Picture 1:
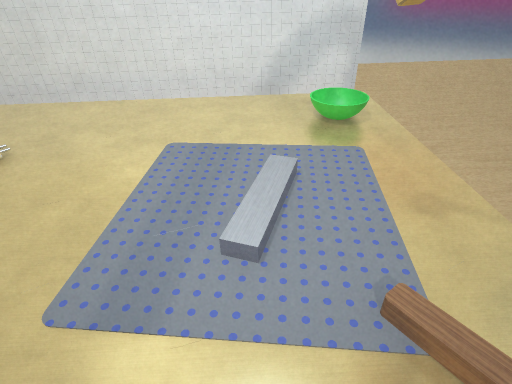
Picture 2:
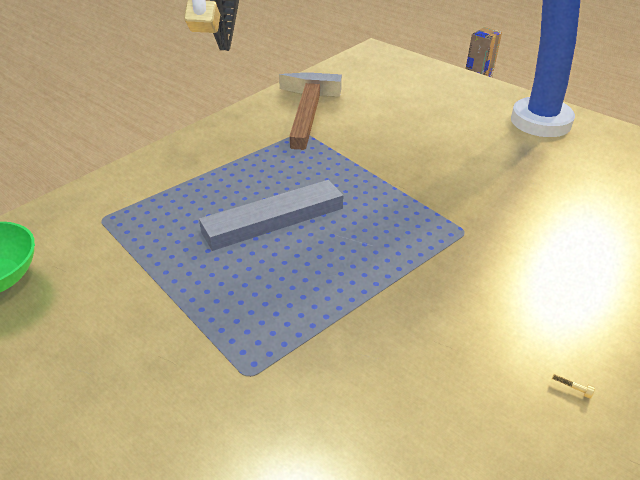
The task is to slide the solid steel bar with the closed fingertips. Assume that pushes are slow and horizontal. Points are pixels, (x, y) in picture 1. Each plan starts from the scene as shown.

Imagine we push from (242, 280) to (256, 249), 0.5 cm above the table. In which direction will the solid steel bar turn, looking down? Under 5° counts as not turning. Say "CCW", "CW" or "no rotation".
no rotation

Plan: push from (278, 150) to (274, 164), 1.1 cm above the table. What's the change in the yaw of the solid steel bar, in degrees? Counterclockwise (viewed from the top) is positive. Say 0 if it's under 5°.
0

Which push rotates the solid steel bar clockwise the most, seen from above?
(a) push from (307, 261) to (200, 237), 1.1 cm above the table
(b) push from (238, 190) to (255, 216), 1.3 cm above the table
(a)

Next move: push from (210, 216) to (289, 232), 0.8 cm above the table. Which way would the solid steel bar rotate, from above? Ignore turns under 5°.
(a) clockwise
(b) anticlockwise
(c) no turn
b

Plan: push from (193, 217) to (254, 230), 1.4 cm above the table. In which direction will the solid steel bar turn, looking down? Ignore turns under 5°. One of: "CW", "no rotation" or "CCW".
CCW

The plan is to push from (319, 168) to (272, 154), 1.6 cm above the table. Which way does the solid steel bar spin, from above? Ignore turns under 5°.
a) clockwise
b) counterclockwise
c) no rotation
b
